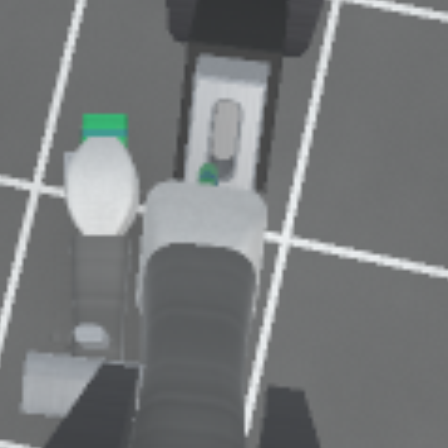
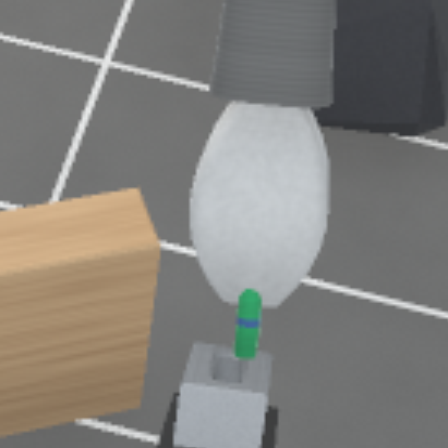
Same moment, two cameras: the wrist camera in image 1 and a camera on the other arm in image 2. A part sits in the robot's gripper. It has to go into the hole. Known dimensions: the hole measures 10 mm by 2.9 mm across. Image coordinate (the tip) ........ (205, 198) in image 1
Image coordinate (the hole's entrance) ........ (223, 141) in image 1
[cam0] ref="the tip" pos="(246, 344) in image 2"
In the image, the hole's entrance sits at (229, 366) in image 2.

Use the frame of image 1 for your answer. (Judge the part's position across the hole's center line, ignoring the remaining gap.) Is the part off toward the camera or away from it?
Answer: away

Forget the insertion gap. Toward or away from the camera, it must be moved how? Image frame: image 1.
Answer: Toward the camera

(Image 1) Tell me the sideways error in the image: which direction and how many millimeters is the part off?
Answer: Left, 1.0 mm

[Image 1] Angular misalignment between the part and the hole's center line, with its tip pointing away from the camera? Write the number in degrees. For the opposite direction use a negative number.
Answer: 3.8

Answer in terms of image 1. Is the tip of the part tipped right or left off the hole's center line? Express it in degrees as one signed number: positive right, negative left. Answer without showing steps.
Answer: -2.2
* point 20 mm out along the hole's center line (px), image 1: (210, 220)
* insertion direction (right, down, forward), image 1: [0.07, -0.47, 0.88]
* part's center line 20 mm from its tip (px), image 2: (265, 157)
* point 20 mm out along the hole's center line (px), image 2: (256, 169)
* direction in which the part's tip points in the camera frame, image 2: [-0.08, 0.91, 0.40]
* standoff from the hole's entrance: 0.5 mm
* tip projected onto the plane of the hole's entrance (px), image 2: (246, 349)
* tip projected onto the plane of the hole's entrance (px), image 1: (205, 196)

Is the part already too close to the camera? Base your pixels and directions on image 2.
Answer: No
